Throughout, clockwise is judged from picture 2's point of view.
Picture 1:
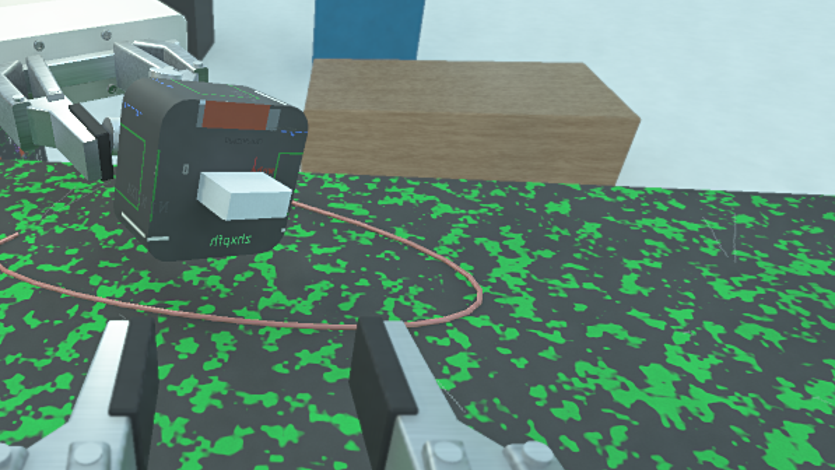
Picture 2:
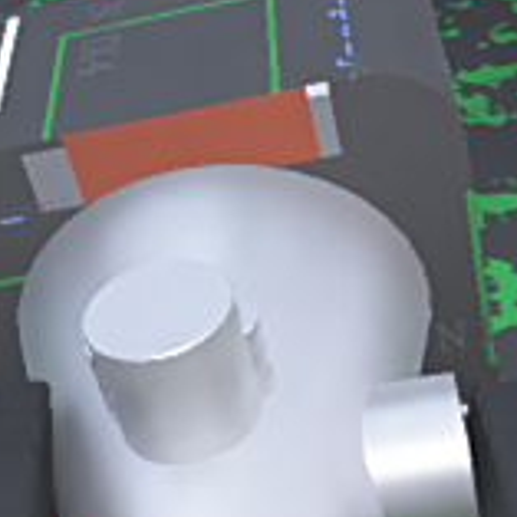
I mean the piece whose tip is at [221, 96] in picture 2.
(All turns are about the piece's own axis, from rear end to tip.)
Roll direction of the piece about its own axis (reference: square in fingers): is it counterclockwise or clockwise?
counterclockwise

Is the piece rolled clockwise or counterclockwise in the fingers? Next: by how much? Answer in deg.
counterclockwise, 14°
